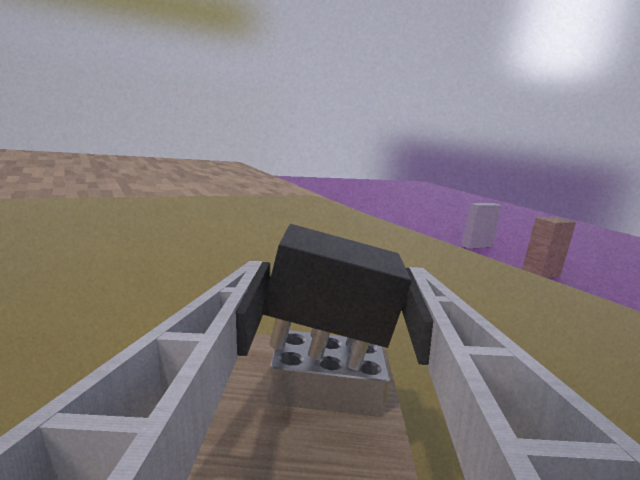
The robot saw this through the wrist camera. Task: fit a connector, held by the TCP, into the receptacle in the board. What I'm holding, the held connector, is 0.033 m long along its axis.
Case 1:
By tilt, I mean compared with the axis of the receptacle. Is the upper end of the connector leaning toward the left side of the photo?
No
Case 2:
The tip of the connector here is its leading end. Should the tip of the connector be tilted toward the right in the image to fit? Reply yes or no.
yes
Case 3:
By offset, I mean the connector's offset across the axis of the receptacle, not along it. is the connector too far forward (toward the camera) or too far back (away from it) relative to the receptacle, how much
too far forward, 0.9 mm
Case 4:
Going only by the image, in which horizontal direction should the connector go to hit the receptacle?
Rightward
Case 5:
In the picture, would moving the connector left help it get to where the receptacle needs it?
No
